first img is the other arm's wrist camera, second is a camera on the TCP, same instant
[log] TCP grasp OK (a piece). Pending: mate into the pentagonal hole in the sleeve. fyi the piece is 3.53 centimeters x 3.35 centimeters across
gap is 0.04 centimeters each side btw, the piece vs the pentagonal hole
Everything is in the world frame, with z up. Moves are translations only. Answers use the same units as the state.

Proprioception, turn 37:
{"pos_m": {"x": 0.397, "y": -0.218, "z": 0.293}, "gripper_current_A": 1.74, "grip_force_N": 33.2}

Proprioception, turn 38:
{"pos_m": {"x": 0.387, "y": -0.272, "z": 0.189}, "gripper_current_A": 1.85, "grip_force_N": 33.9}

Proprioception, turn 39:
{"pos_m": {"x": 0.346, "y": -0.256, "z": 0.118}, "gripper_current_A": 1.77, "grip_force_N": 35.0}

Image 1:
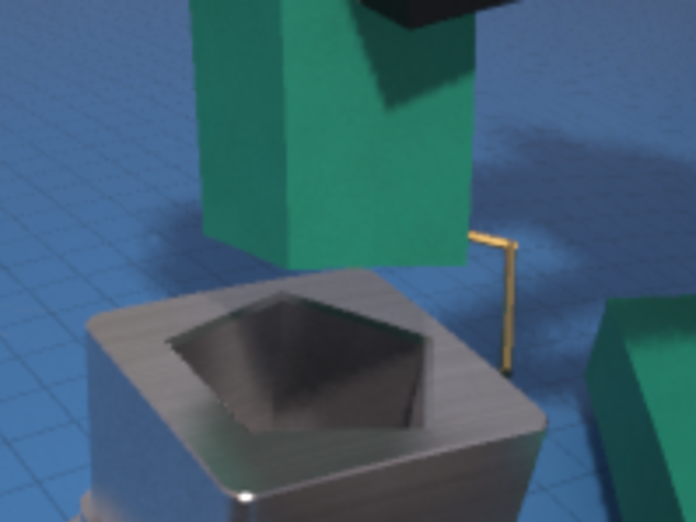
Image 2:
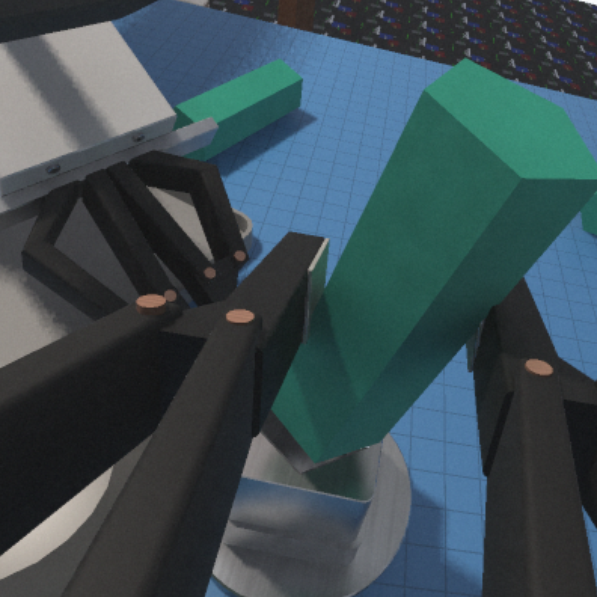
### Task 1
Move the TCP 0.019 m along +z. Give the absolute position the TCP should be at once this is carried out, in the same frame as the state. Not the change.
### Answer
{"x": 0.346, "y": -0.256, "z": 0.137}
